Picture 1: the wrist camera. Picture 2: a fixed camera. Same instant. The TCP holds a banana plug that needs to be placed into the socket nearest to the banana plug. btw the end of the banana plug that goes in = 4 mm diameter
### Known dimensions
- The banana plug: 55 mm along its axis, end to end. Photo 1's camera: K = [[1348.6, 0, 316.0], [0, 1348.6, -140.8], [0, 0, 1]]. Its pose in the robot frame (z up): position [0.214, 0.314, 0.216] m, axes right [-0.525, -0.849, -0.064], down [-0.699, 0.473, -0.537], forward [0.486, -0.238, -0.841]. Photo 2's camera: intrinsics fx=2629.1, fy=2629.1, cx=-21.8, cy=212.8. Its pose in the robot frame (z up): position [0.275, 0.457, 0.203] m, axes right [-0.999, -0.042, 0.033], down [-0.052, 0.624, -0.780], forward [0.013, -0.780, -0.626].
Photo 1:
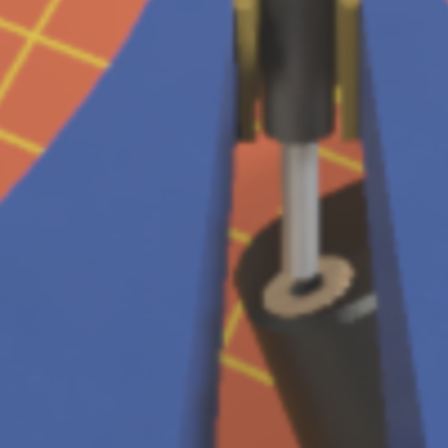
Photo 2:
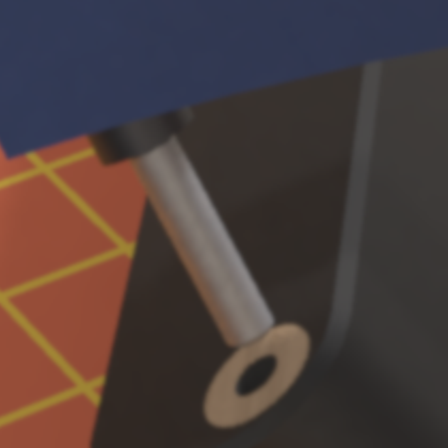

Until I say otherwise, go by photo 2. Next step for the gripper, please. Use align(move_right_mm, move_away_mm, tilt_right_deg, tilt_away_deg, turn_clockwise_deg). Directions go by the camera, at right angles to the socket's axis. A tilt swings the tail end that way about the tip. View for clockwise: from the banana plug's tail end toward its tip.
align(-1.9, 1.5, -15, -11, 0)
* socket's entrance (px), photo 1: x=307, y=285
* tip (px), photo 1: x=300, y=272
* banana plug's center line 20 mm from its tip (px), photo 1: x=298, y=109
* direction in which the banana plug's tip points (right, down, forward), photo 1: [0.01, 0.95, 0.31]
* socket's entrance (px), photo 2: x=256, y=375
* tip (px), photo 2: x=254, y=338
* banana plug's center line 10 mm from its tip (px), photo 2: x=195, y=228
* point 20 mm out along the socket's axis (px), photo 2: x=93, y=209
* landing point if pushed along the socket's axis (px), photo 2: x=280, y=365
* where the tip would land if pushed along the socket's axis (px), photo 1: x=310, y=297
